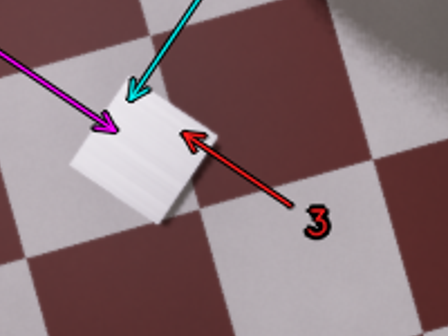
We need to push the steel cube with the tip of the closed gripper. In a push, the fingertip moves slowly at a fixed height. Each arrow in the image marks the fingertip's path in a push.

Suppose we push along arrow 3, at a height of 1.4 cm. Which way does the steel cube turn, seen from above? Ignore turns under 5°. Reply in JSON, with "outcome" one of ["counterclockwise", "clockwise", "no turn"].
{"outcome": "counterclockwise"}
